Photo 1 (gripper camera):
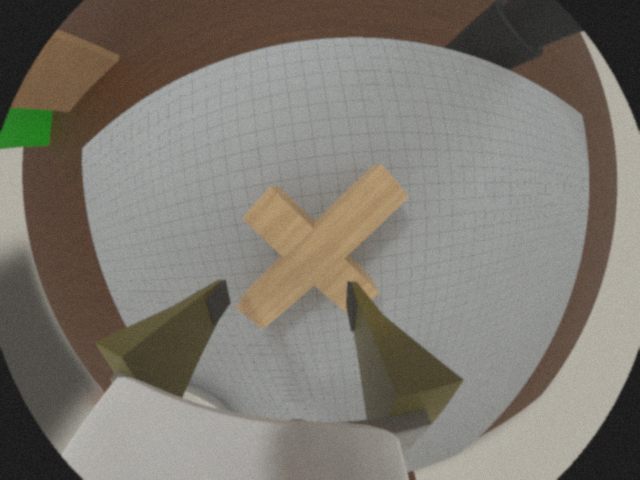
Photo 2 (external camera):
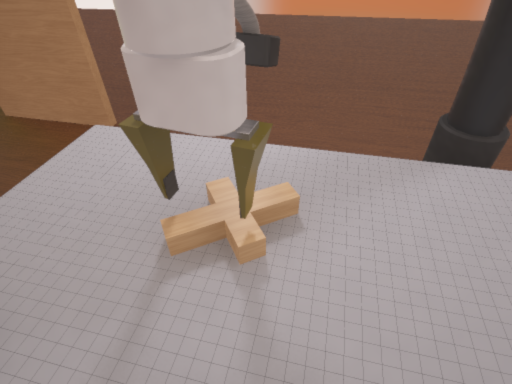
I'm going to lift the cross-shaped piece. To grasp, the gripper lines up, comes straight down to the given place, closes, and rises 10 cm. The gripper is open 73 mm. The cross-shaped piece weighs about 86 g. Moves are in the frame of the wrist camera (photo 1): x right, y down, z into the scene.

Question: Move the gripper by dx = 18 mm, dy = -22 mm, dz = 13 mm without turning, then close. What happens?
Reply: It's held firmly, and lifts cleanly.

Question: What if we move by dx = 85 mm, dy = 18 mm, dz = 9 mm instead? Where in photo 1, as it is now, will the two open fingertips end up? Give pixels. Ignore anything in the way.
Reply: (361, 316) and (453, 306)

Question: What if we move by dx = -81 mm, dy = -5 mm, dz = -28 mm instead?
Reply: (116, 280) and (193, 292)

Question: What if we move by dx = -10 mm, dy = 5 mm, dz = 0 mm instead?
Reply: (216, 298) and (329, 302)

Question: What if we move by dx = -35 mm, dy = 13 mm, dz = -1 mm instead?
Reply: (186, 306) and (287, 314)

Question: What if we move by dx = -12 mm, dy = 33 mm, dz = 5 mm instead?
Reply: (220, 332) and (324, 339)

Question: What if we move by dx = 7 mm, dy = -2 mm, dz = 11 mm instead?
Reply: (245, 286) and (355, 286)
